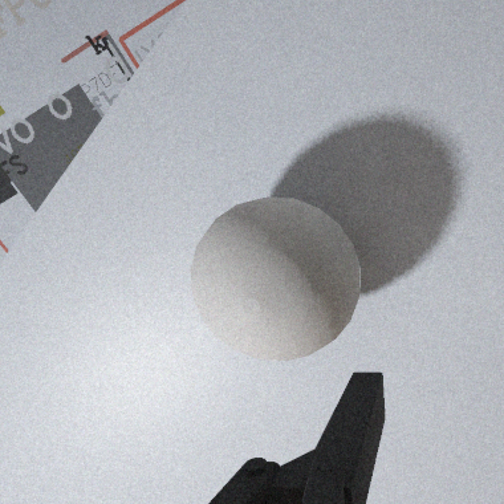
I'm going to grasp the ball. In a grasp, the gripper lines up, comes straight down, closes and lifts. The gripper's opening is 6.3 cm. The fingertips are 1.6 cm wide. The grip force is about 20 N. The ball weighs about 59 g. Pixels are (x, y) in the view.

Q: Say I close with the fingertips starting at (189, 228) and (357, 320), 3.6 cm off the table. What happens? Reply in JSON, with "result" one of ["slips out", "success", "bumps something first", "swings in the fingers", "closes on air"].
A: {"result": "success"}
